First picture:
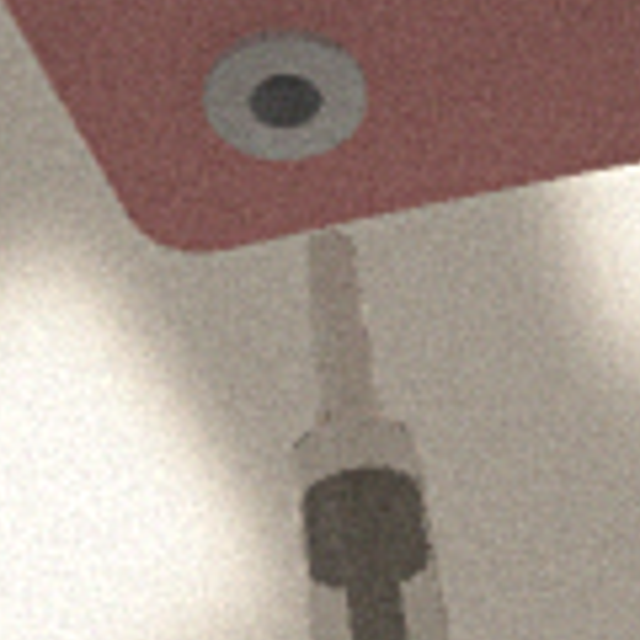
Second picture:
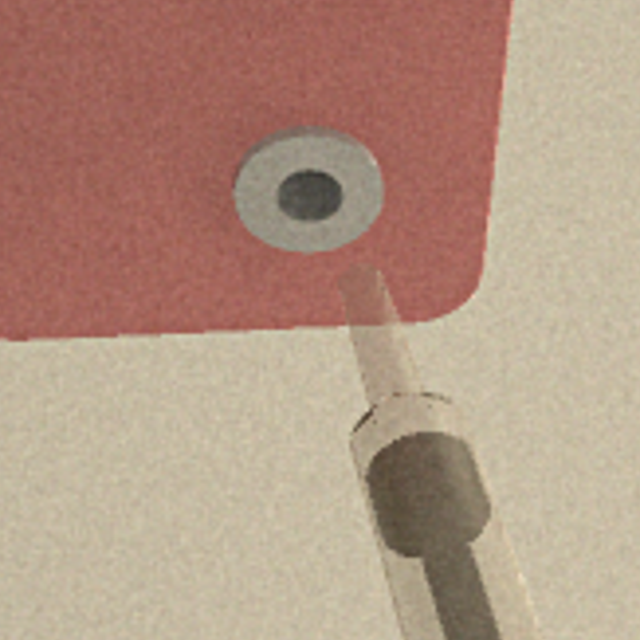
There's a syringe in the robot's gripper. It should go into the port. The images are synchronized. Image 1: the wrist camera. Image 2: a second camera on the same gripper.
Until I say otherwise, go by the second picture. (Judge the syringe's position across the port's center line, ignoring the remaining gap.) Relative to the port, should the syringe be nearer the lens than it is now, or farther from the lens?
Farther
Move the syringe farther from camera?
Yes
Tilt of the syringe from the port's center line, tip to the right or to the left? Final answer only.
left
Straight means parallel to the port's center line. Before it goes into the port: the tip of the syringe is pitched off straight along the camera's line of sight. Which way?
Away from the lens
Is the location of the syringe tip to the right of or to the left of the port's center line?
right
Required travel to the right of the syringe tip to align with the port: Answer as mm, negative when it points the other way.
-3.7
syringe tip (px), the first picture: (328, 244)
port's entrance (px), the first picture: (285, 102)
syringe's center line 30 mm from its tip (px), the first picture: (365, 535)
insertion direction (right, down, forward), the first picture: [-0.08, -0.87, 0.49]
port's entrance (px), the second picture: (309, 196)
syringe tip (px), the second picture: (360, 281)
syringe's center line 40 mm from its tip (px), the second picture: (457, 587)
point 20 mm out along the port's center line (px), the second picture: (329, 325)
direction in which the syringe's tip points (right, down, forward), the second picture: [-0.32, -0.71, 0.63]
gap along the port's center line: 17.1 mm
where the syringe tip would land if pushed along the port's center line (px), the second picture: (341, 172)
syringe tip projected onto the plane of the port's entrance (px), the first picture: (325, 118)
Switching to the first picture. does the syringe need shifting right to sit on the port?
no
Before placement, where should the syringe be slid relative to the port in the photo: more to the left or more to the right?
It should be slid more to the left.
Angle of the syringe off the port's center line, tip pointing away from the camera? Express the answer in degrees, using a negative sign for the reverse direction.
-3.6
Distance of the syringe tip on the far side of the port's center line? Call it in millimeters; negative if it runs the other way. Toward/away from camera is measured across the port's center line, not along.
2.3
